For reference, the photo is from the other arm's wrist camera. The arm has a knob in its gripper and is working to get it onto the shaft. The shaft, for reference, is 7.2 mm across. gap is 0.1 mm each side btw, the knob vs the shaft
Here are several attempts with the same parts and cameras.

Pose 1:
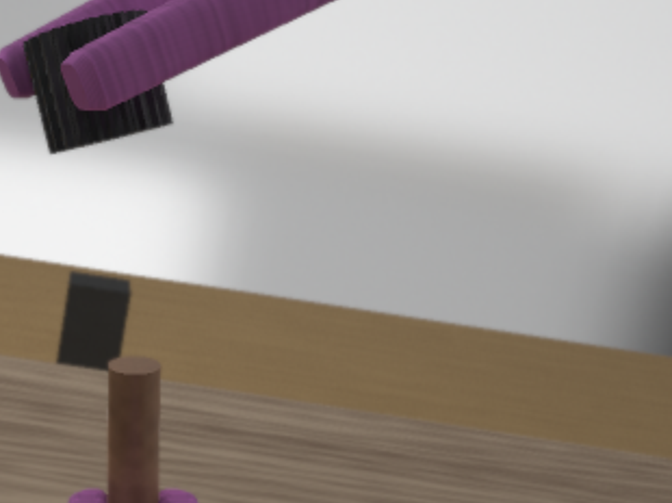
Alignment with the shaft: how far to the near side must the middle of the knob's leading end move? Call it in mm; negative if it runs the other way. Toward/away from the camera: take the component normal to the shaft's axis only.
1

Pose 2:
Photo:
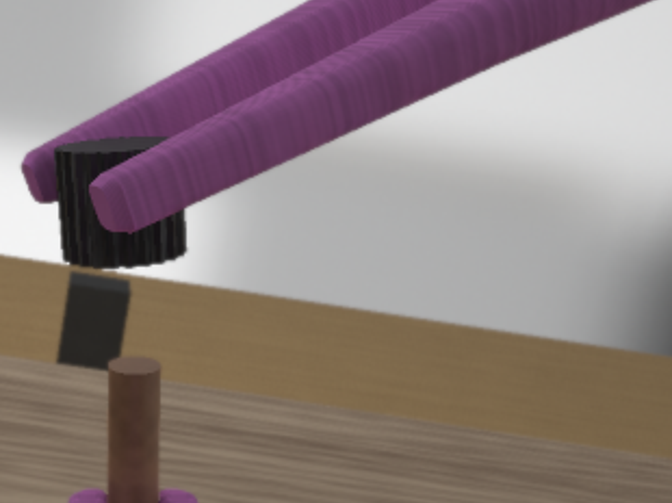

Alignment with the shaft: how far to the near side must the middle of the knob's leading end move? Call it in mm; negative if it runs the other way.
-1

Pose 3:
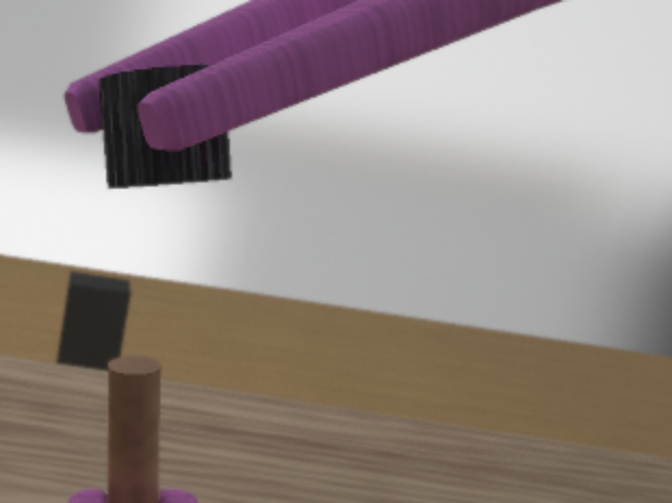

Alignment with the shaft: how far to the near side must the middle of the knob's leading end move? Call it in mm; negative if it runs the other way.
3

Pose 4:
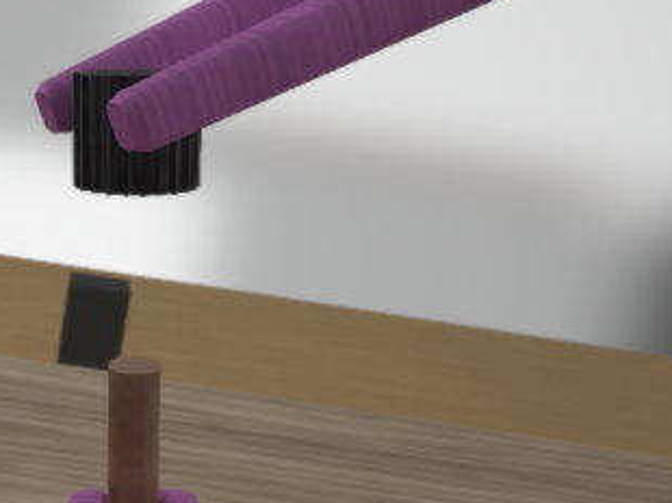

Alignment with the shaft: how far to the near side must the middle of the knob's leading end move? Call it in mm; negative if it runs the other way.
0

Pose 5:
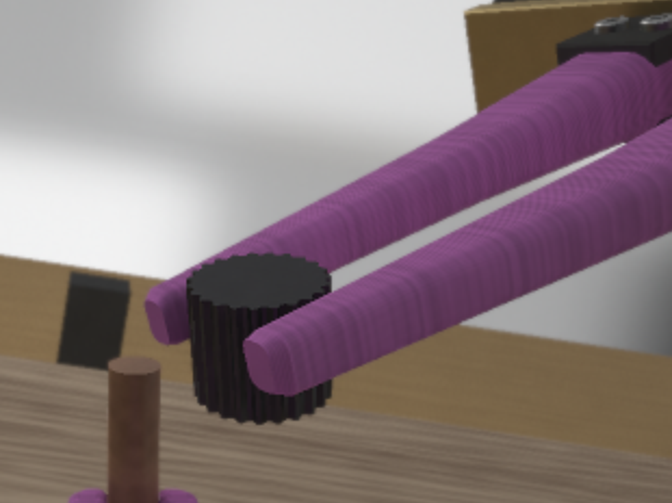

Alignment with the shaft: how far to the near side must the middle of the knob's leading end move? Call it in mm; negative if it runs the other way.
-13

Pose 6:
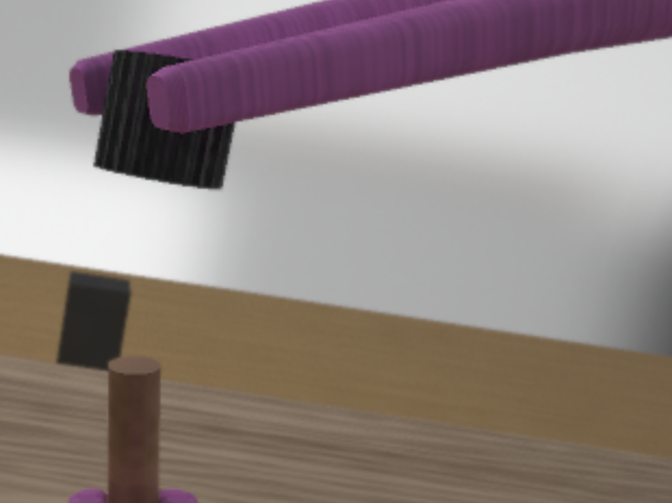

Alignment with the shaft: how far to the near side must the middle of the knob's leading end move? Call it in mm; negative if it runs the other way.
-3

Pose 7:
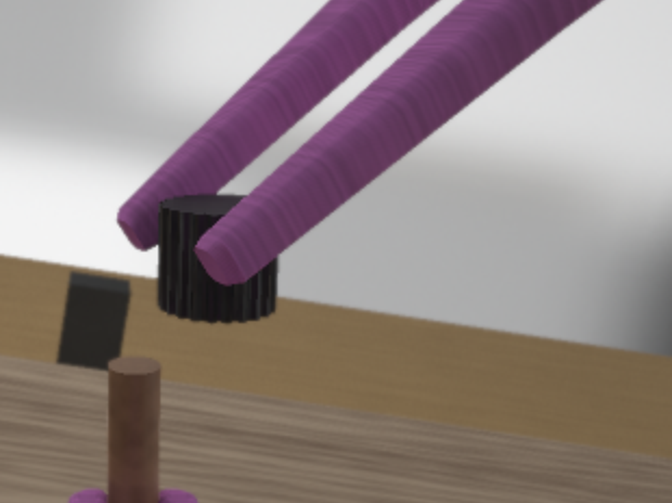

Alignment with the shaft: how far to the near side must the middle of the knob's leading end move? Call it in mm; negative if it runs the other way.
7

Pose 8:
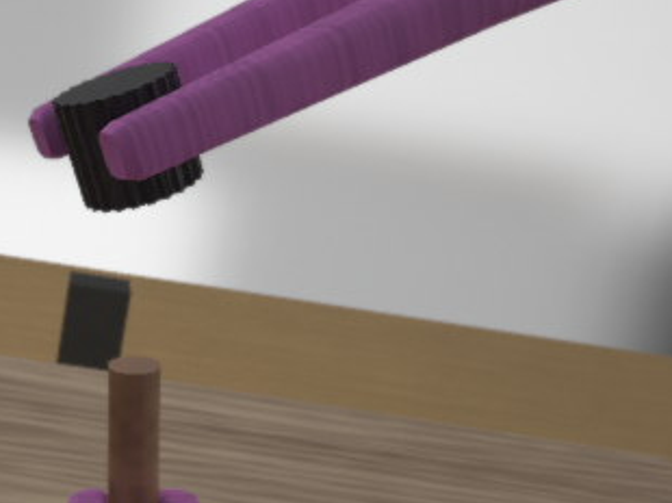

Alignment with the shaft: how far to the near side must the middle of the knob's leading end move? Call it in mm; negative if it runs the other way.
3
